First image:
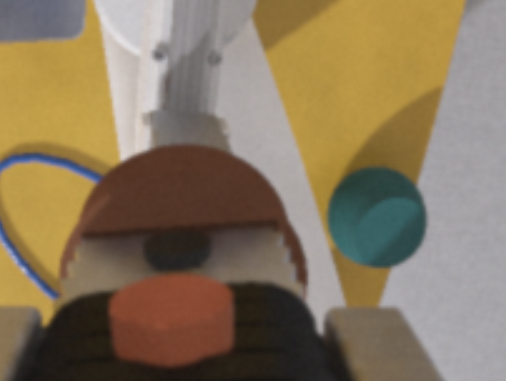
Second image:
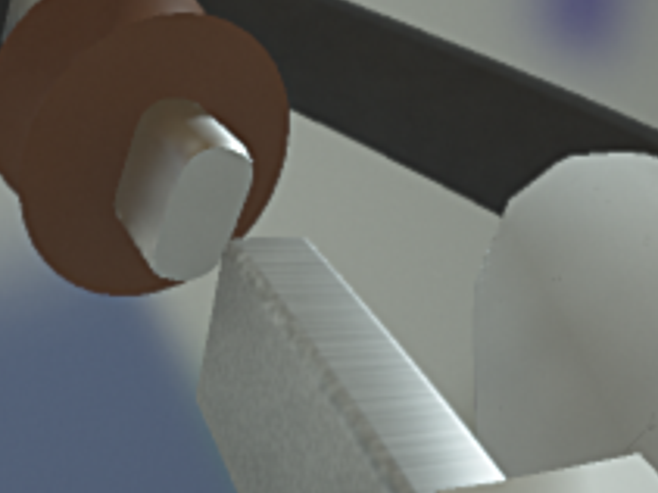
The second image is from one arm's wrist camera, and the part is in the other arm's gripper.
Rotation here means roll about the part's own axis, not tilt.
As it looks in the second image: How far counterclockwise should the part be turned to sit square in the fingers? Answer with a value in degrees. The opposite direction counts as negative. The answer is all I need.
+4
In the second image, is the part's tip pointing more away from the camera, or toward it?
Toward
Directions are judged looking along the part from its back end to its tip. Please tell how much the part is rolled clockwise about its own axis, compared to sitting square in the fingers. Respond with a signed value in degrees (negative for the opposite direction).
-4
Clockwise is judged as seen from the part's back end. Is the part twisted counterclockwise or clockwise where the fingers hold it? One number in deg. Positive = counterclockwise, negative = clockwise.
+4
